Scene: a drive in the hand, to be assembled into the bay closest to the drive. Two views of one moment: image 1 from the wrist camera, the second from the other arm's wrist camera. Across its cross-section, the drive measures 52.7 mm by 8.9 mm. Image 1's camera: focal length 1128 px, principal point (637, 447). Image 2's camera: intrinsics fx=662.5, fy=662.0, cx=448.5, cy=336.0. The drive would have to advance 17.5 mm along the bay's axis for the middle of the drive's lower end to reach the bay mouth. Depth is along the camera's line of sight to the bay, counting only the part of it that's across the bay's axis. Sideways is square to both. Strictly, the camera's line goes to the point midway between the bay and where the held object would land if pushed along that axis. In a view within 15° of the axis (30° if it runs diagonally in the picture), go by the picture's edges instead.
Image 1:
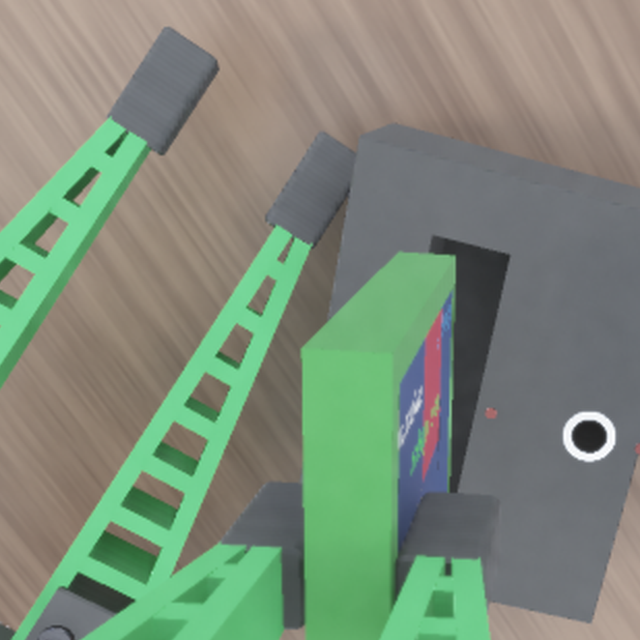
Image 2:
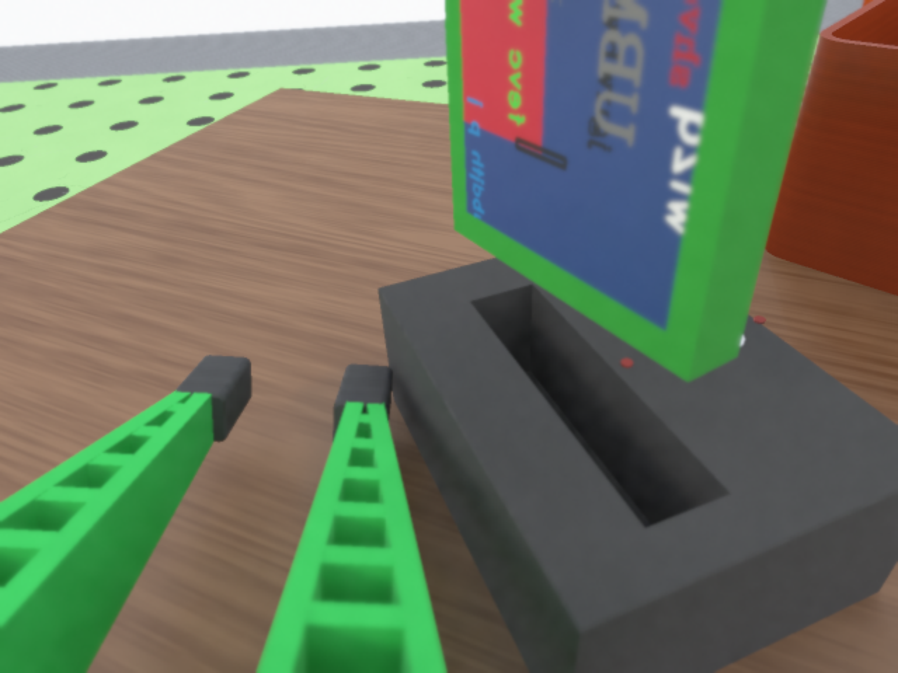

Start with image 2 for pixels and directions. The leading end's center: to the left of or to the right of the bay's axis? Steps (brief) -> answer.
Leading end at (571, 282), bay at (576, 380)
Gap along the axis ≈ 17.5 mm
Pushed straight in, it lands at (565, 370)
Its miss has a component of 11.8 px to the left
Scale that way ≈ 6.13 px/mm
Offset = 11.8 / 6.13 = 1.9 mm
Answer: Left

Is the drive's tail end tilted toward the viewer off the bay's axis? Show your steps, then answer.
If it were straight, the drive would be seen about 57° from end-on
It's seen about 60° from end-on
Its tail end leans 60 - 57 = 3° away from the viewer, so its leading end points toward the viewer
Answer: No

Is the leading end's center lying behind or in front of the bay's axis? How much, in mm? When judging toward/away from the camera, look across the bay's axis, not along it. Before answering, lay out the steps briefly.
Image 2: leading end at (571, 282), bay at (576, 380)
Image 1: leading end at (424, 415), bay at (438, 400)
Let g be the gap along the axis, d the offset away from image 2's camera, and s the offset to the right in image 2
s ≈ -1.9 mm
In image 2 it looks 14.6 mm out along the axis: 0.75 g + 0.66 d + 0.01 s = 14.6
In image 1 it looks 3.2 mm out along the axis: 0.33 g - 0.88 d + 0.33 s = 3.2
Solving: g = 17.5 mm, d = 2.2 mm
Answer: 2.2 mm behind

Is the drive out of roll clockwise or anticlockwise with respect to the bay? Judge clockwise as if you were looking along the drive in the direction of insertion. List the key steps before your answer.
Across its leading end, its midline runs from (548, 291) to (593, 274)
Matched to the bay, that would run from (545, 289) to (597, 276)
So it's rolled about 10° anticlockwise
Answer: Anticlockwise

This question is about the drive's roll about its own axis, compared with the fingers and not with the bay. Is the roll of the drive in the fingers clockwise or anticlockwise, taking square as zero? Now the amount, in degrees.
0 degrees
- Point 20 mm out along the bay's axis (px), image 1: (420, 437)
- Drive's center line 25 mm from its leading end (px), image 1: (403, 464)
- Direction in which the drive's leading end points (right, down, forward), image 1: [-0.06, -0.30, 0.95]
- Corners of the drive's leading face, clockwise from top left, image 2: (454, 229), (495, 217), (737, 356), (688, 382)
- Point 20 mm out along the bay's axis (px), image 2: (585, 277)
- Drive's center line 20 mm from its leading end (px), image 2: (580, 153)
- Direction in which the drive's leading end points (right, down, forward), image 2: [0.04, 0.82, 0.57]
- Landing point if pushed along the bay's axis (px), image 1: (439, 384)

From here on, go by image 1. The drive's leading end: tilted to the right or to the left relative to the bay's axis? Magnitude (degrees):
1 degree left

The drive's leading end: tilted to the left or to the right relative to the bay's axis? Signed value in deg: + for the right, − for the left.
-1
